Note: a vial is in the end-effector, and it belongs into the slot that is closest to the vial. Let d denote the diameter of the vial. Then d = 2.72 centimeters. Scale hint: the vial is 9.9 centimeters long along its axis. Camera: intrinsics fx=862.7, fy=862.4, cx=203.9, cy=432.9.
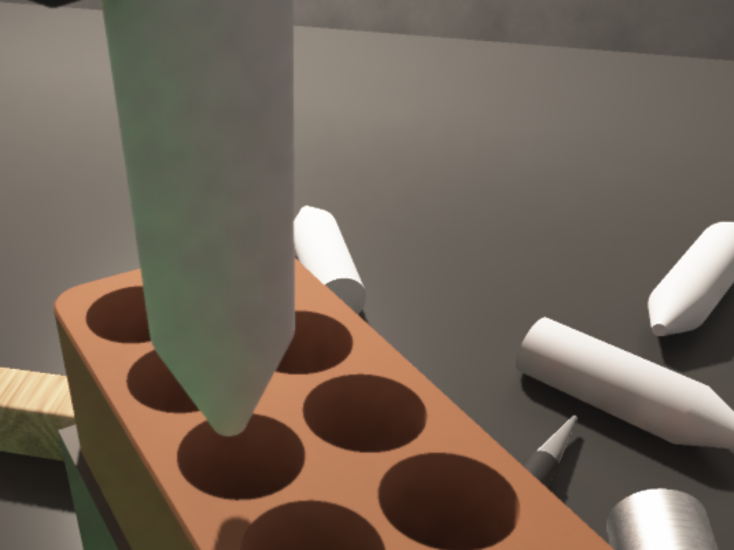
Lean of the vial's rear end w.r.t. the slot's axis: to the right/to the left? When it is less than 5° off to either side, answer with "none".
none
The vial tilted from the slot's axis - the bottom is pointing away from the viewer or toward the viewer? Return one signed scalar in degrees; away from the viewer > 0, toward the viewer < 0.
1
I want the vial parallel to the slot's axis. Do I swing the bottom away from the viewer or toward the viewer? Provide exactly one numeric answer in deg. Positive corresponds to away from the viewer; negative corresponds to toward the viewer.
-1
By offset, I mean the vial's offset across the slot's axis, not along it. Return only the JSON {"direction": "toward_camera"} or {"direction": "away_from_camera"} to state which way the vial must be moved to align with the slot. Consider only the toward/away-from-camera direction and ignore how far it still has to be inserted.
{"direction": "away_from_camera"}
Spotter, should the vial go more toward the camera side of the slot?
No
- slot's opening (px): [240, 454]
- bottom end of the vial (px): [229, 424]
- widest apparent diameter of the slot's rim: 128 px
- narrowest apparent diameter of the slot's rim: 87 px
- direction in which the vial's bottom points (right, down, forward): [0.08, 0.73, 0.68]
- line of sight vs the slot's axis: 47°
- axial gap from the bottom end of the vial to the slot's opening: 11.2 mm
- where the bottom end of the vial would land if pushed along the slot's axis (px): [231, 464]
